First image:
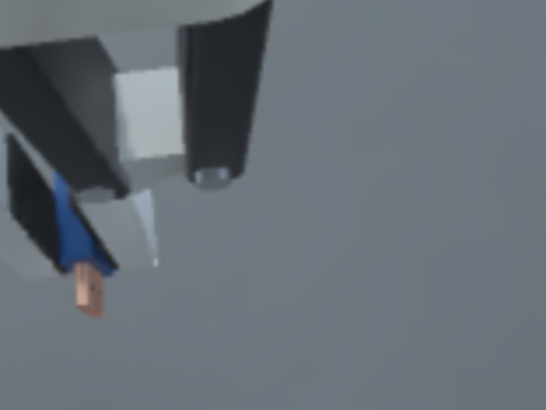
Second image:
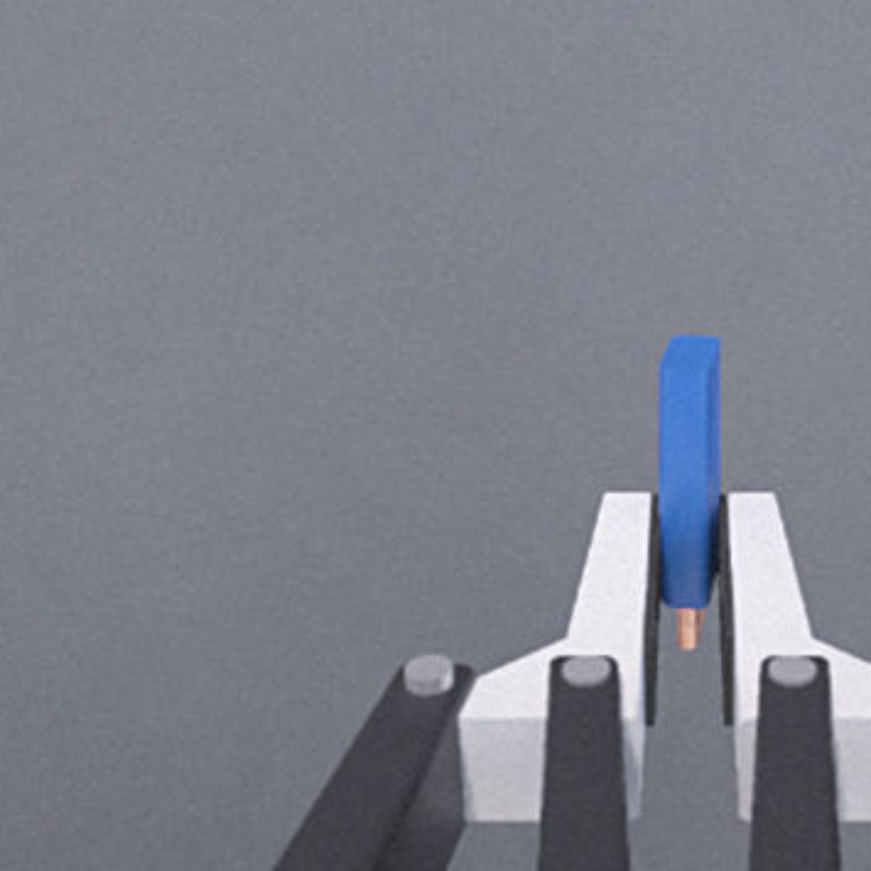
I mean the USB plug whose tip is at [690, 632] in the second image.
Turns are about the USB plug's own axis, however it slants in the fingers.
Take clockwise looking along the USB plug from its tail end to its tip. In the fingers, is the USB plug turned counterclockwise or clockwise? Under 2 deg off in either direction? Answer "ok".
clockwise
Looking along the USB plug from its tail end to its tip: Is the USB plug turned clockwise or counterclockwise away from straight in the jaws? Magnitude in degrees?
clockwise, 7.9 deg
